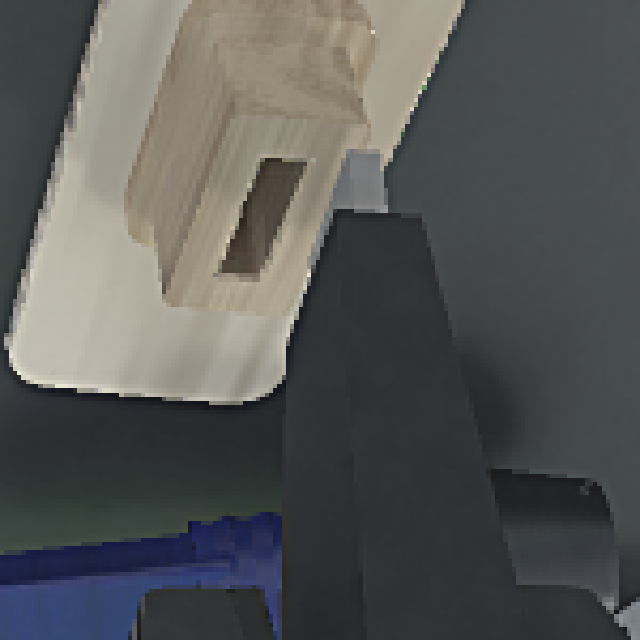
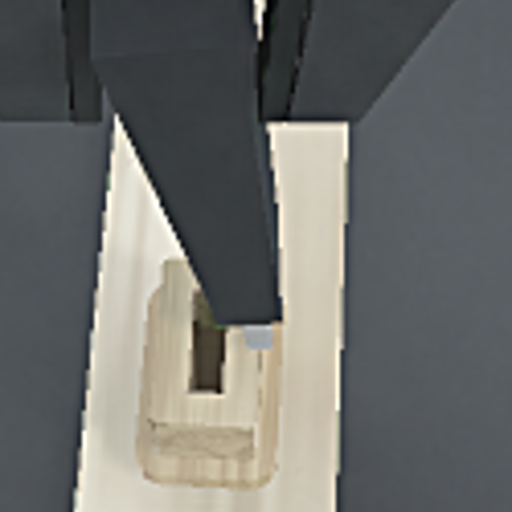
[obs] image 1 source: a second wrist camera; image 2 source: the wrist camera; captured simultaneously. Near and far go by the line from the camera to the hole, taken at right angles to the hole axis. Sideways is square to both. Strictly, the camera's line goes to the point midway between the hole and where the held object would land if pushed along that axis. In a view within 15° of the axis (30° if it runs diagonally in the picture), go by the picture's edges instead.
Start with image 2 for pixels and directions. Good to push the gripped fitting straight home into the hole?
No. Swing the gripped fitting's tail end 6° right, pivoting on its tip. Roll it 5° clockwise, as seen from its tail end. Move the gripped fitting 4.8 mm left and 2.8 mm closer to the camera. Then push it straight in.
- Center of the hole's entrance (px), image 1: [262, 221]
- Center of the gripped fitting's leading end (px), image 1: [343, 204]
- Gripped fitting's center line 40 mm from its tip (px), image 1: [383, 632]
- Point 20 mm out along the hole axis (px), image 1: [303, 409]
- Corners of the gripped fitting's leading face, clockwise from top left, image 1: [347, 149], [378, 152], [340, 256], [311, 253]
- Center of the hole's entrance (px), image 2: [208, 341]
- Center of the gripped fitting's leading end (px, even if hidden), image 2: [259, 306]
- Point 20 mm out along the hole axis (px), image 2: [203, 248]
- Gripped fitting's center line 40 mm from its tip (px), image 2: [201, 77]
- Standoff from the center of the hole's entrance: 1.5 mm
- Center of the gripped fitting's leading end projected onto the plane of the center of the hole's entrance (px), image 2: [259, 312]
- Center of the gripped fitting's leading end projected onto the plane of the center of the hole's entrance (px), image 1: [340, 191]
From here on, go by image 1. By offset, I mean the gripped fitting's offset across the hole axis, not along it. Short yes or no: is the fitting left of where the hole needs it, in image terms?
No
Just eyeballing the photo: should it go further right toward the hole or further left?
It should go further left.
